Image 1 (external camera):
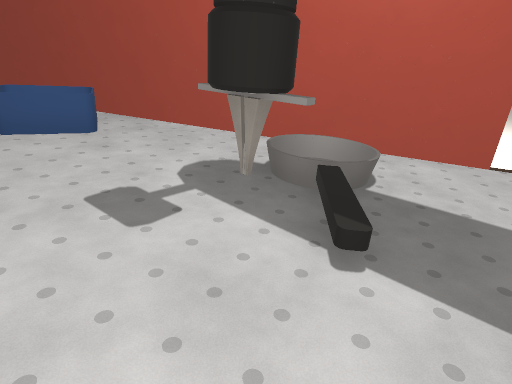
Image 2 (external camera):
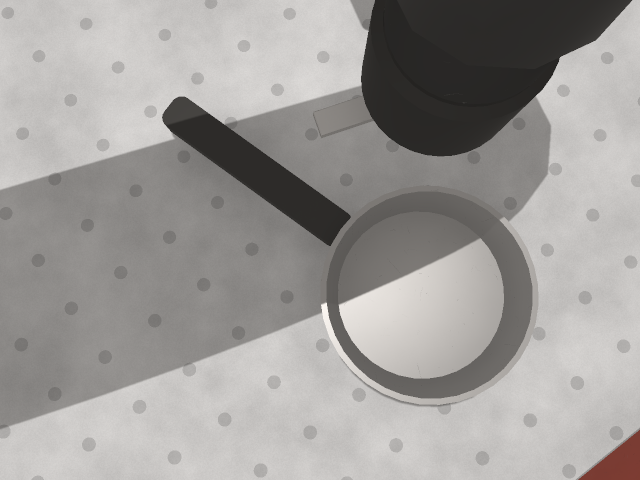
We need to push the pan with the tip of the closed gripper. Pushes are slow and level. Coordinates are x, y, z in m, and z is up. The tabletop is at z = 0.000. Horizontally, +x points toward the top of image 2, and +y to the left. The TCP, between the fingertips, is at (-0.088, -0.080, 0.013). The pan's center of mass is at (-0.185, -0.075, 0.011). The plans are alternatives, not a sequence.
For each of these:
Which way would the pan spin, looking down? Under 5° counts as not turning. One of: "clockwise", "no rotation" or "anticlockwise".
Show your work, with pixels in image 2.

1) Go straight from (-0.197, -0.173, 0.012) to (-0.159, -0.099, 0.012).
Center of mass: (405, 281)
Path: (560, 300) to (443, 241)
Looking along the push, its line passes 0.034 m right of the center of mass.
Pushing on the right turns it counterclockwise.
Answer: anticlockwise

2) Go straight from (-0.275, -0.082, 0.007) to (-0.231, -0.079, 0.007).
Center of mass: (405, 281)
Path: (418, 426) to (412, 354)
Looking along the push, its line passes 0.001 m right of the center of mass.
That leaves almost no lever to turn it.
Answer: no rotation

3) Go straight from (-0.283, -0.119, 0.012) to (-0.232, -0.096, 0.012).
Center of mass: (405, 281)
Path: (479, 441) to (440, 356)
The line of the push goes through the center of mass.
That leaves almost no lever to turn it.
Answer: no rotation

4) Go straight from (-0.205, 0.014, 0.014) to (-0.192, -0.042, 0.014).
Center of mass: (405, 281)
Path: (263, 313) to (354, 292)
The line of the push goes through the center of mass.
That leaves almost no lever to turn it.
Answer: no rotation

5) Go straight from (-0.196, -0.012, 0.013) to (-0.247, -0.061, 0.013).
Center of mass: (405, 281)
Path: (305, 298) to (384, 380)
Looking along the push, its line passes 0.053 m right of the center of mass.
Pushing on the right turns it counterclockwise.
Answer: anticlockwise
